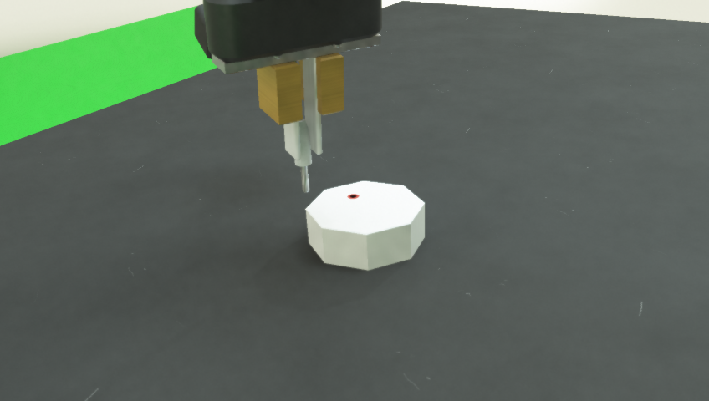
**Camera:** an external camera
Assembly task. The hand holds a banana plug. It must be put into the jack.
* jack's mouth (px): (353, 196)
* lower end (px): (306, 191)
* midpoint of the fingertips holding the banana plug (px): (303, 152)
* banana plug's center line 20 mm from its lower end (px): (303, 160)
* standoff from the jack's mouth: 16.4 mm
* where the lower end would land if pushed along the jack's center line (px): (308, 216)
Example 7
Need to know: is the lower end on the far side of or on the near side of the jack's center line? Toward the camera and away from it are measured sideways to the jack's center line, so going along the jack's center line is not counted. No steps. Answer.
near side
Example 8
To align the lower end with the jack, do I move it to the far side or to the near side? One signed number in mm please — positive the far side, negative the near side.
22.8
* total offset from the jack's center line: 36.2 mm
